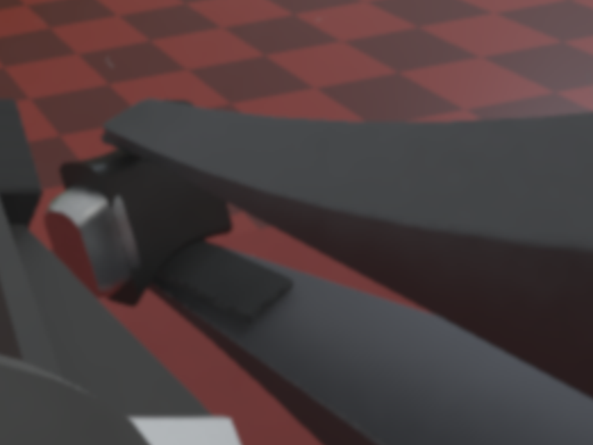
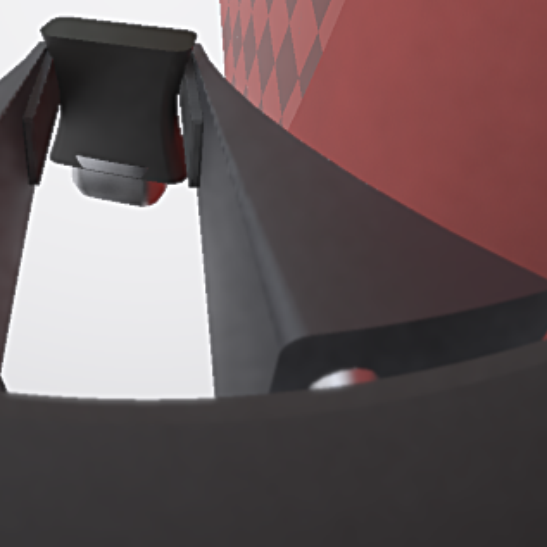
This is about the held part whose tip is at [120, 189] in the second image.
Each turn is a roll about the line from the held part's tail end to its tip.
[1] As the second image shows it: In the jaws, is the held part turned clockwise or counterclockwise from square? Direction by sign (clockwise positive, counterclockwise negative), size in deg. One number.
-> 16
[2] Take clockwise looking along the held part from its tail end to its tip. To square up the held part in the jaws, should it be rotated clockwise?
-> no
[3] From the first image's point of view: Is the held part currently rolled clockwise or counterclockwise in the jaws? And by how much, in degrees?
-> counterclockwise, 16°
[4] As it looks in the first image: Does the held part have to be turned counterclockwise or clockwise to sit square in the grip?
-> clockwise
